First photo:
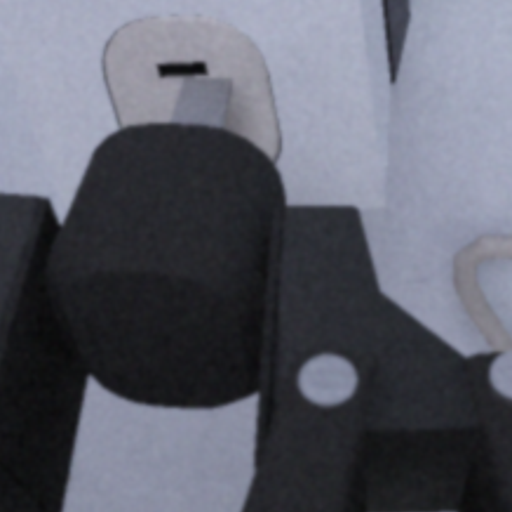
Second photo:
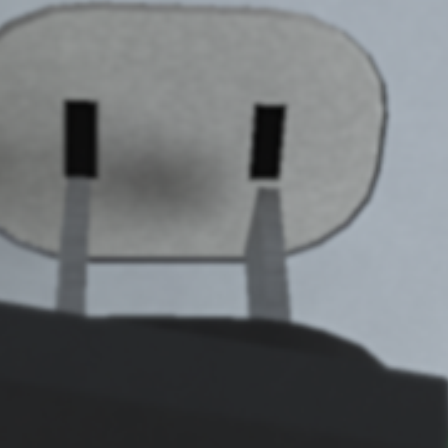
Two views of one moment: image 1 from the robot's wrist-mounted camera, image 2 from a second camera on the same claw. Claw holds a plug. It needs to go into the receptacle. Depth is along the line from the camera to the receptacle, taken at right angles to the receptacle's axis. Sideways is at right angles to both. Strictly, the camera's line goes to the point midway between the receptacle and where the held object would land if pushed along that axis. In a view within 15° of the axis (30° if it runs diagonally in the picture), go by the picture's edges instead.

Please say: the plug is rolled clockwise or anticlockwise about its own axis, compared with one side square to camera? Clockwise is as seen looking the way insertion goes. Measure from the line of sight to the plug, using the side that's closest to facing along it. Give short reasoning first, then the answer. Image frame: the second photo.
Across its tip, its midline runs from [63, 206] to [272, 215]
Square to the camera, that would run from [63, 216] to [273, 206]
So it's rolled about 8° clockwise
So: clockwise
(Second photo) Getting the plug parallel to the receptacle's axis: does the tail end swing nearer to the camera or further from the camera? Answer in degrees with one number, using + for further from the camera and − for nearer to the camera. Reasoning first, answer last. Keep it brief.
If it were straight, the plug would be seen about 43° from end-on
It's seen about 46° from end-on
Its tail end leans 46 - 43 = 3° further from the camera, so its tip points nearer to the camera
So: -3
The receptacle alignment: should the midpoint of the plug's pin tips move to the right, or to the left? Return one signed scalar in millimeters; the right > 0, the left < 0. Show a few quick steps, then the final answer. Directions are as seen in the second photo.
Tip at [170, 211], receptacle at [175, 141]
Gap along the axis ≈ 3.1 mm
Pushed straight in, it lands at [171, 181]
Its miss has a component of 2.1 px to the left
Scale that way ≈ 14.54 px/mm
Offset = 2.1 / 14.54 = 0.1 mm
So: 0.1
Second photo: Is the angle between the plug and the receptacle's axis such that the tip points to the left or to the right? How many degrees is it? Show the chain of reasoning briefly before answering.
Tip at [170, 211]
10 mm back along its center line: [171, 323]
If it were straight, that would be at [165, 318]
The difference has a component of 6.6 px to the right
At about 15.94 px/mm, that's 6.6 / 15.94 = 0.4 mm
Its tail end leans asin(0.4 / 10) = 2° that way, so its tip points to the left
So: 2° left
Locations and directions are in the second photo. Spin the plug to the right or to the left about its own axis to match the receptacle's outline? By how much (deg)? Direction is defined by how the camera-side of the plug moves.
5° left
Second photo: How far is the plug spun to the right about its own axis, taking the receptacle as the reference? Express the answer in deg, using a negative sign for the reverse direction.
5
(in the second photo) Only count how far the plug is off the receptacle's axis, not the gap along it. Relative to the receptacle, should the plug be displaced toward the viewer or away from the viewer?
Toward the viewer
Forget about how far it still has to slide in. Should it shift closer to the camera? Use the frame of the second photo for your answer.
Yes
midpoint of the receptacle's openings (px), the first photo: [191, 107]
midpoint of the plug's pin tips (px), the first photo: [213, 121]
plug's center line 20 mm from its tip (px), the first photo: [188, 219]
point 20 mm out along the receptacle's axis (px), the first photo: [157, 206]
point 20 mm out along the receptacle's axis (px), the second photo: [165, 360]
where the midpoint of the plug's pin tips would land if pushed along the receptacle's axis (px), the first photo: [217, 107]
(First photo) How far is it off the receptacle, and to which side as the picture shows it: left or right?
3.4 mm to the right
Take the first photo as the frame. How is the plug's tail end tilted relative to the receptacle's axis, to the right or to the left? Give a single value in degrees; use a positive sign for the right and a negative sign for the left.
2
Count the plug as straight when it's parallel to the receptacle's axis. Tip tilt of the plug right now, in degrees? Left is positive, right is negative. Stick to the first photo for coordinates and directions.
+2°
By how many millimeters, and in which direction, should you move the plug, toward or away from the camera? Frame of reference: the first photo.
1.5 mm away from the camera
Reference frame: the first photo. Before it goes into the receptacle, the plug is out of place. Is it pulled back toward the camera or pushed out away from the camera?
Pulled back
